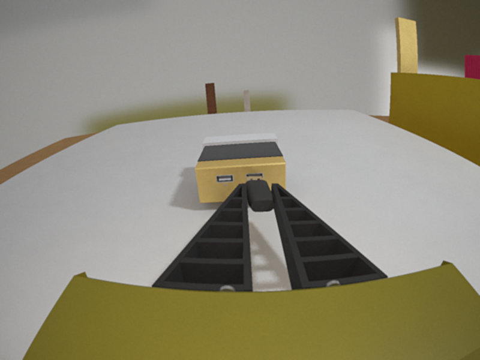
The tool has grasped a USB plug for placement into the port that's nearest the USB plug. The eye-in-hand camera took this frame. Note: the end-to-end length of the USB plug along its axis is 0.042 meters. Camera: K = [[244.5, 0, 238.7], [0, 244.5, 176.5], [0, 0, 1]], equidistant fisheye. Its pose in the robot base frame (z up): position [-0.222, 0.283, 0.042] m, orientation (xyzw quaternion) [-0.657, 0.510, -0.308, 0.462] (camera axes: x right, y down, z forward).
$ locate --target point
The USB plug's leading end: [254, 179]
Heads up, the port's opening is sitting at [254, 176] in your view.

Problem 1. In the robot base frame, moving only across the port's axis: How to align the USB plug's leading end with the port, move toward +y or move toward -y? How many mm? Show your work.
Move to the right ≈ 0.7 mm, along [0.29, -0.95, 0.09]
Move further from the camera ≈ 1.3 mm, along [0.03, -0.09, -1.00]
y: 0.7 × -0.95 + 1.3 × -0.09 = -0.8 mm
Answer: -y, 0.8 mm

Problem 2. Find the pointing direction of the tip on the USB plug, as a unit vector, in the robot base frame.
[0.93, 0.36, 0.00]

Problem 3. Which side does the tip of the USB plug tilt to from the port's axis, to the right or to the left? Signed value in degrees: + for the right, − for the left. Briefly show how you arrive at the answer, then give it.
Tip at [254, 179]
30 mm back along its center line: [259, 197]
If it were straight, that would be at [256, 197]
The difference has a component of 3.3 px to the right
At about 1.54 px/mm, that's 3.3 / 1.54 = 2.1 mm
Its back end leans asin(2.1 / 30) = 4° that way, so its tip points to the left
Answer: -4

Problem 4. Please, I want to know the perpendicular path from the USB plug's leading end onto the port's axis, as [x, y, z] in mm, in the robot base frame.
[0.2, -0.8, -1.2]
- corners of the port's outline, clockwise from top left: [246, 174], [262, 173], [262, 179], [246, 180]
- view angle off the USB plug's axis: 24 deg
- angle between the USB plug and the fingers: 4 deg
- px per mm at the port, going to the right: 1.3
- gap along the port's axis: 6.9 mm
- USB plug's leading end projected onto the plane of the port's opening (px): [253, 175]
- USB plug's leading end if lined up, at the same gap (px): [255, 180]
